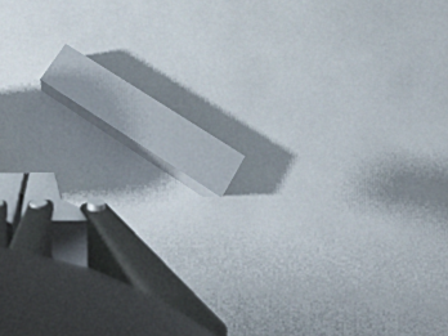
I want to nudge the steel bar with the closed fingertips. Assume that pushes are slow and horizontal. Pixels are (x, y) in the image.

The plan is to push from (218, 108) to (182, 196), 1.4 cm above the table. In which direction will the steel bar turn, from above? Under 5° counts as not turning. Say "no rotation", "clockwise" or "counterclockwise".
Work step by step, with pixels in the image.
In the image, it goes mostly down.
The center of mass is at (134, 120).
The push's line passes right of the center of mass.
Pushing down, right of the center of mass, turns it clockwise.
Answer: clockwise
